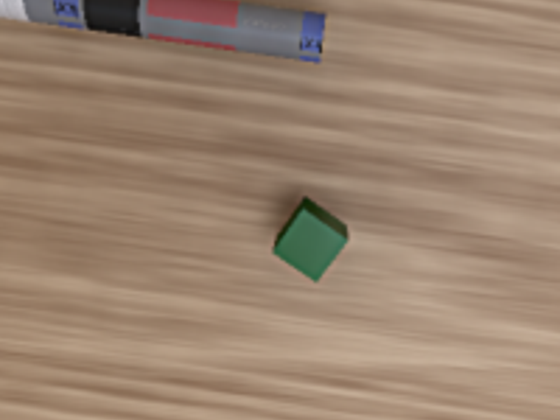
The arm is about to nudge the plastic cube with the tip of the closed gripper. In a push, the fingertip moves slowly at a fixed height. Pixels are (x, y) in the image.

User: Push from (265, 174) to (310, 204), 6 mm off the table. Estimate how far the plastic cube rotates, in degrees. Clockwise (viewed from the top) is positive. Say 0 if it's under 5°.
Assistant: 49
